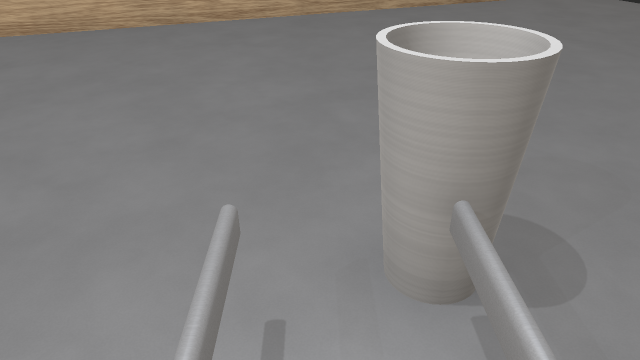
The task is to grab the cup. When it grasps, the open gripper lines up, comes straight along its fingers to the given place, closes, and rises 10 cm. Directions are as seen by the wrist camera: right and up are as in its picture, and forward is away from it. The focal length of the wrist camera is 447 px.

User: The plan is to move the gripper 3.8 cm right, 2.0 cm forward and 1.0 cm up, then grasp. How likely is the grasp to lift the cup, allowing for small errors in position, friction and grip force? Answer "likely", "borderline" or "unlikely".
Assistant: borderline

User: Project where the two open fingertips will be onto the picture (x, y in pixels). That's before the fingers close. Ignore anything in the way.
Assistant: (346, 189) and (532, 186)

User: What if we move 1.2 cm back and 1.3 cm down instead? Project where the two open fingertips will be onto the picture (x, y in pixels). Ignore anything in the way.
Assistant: (232, 263) and (461, 259)

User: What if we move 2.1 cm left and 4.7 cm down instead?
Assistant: (178, 356) and (389, 352)

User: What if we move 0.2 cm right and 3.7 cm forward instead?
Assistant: (258, 213) and (429, 210)

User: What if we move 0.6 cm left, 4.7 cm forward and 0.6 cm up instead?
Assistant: (244, 198) and (405, 196)
